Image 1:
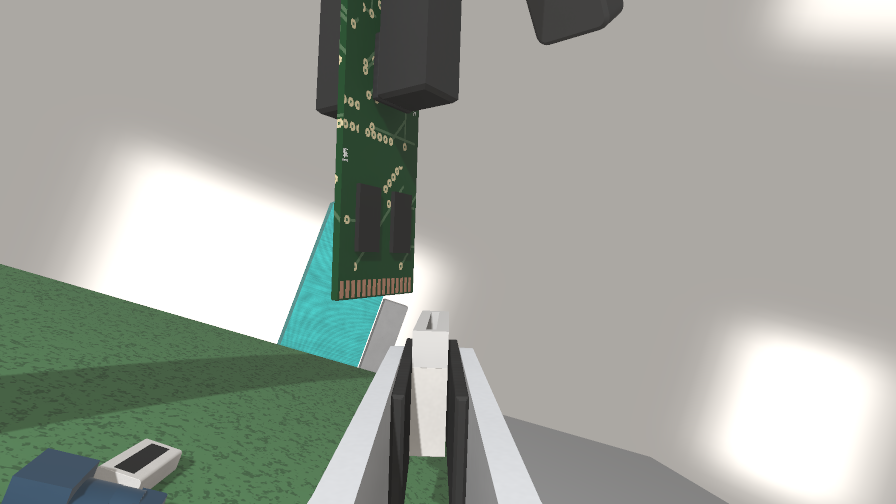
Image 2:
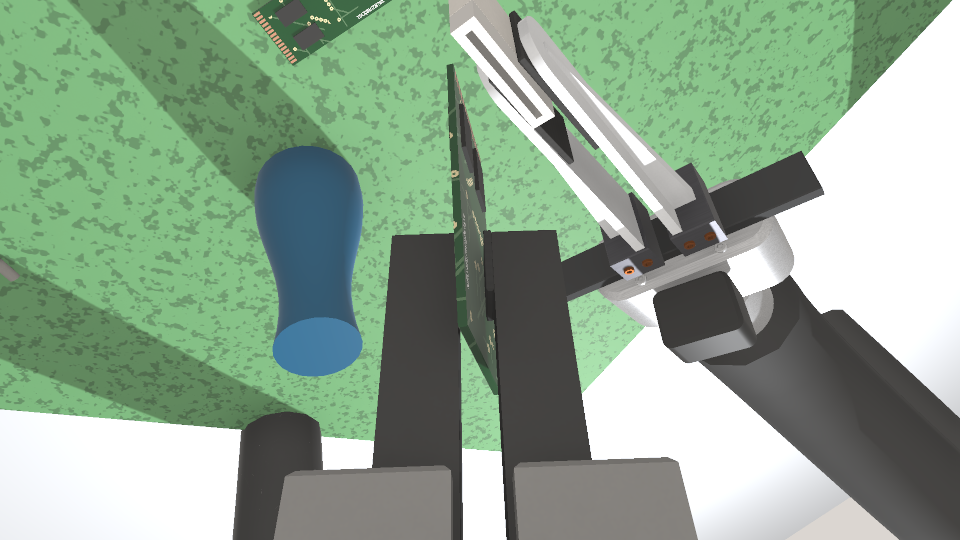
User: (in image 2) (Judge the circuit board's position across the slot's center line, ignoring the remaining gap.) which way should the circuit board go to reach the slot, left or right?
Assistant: right
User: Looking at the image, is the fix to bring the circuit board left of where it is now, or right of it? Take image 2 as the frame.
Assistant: The fix is to bring it right.
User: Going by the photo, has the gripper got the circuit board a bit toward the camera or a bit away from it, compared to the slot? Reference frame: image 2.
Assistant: A bit away from the camera, 6.2 mm.
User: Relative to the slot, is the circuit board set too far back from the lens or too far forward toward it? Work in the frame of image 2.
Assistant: Too far back from the lens, 6.2 mm.
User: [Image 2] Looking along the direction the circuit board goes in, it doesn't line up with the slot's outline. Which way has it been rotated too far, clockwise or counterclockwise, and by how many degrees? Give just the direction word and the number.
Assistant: clockwise 25
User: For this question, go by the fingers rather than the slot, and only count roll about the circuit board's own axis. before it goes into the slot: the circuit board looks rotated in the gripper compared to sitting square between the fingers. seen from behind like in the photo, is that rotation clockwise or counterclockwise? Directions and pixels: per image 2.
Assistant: counterclockwise
